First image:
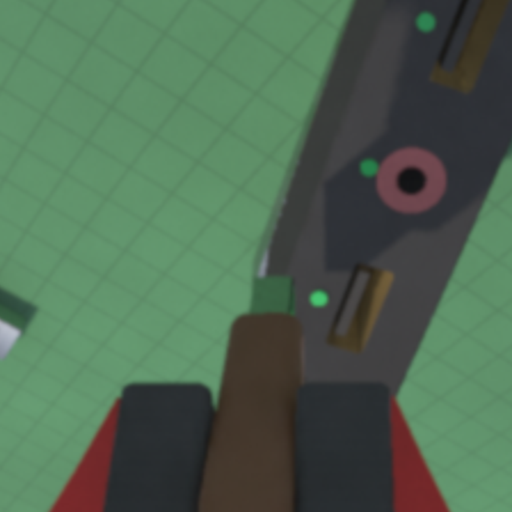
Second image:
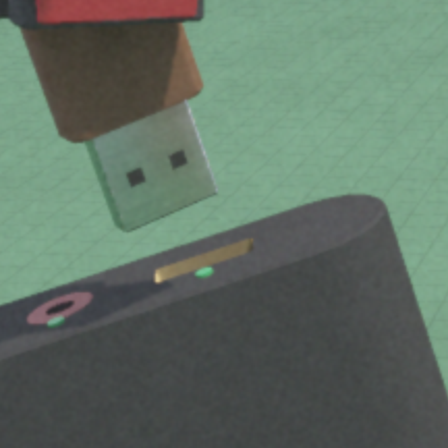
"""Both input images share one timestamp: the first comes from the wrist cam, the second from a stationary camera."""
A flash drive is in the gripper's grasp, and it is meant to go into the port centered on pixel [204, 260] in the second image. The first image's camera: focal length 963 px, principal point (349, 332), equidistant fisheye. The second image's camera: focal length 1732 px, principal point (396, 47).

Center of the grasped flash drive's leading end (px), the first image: (275, 321)
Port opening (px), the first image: (358, 309)
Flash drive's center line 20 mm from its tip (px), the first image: (264, 425)
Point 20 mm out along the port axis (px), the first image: (362, 400)
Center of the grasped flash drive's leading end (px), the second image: (167, 210)
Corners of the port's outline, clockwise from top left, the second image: (156, 269), (252, 237), (253, 250), (155, 283)
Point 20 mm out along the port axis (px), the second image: (151, 111)
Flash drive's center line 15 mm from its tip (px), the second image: (124, 91)
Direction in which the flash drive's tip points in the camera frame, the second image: [0.29, 0.93, 0.22]
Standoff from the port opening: 11 mm
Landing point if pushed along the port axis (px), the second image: (196, 292)
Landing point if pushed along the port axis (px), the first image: (280, 278)
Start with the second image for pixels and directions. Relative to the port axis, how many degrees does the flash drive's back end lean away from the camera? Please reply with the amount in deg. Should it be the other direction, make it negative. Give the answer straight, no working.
0
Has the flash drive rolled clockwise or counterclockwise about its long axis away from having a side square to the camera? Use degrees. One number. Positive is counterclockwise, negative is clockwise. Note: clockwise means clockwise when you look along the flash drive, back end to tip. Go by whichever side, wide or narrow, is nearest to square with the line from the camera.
13
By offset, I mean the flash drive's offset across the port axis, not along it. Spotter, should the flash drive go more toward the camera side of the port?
No
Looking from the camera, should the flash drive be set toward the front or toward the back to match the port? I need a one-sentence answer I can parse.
It should be set toward the back.
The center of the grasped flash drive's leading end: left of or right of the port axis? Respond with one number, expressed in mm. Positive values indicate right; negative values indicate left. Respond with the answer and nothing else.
-2
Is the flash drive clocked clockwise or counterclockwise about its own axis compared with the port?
Counterclockwise
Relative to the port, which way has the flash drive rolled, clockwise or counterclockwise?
Counterclockwise
